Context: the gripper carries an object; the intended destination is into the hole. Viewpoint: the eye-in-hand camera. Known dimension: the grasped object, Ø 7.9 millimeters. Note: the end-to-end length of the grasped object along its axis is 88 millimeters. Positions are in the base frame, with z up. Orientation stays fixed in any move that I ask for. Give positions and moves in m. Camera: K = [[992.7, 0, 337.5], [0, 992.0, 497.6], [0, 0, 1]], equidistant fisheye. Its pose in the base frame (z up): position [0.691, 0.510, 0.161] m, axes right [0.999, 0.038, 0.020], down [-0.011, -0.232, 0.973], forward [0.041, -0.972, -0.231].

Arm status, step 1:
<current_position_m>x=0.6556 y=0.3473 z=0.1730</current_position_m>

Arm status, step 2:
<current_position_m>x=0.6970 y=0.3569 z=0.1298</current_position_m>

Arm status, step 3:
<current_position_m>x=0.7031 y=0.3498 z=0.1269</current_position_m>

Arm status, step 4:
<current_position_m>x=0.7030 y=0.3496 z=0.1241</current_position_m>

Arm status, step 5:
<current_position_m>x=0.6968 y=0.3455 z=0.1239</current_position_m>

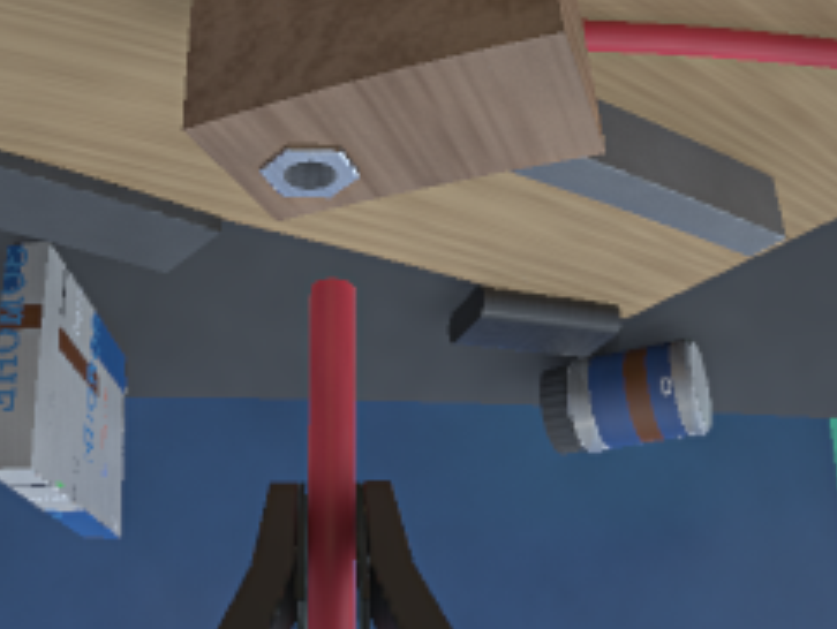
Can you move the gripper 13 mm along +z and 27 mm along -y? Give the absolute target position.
x=0.6968 y=0.3185 z=0.1369
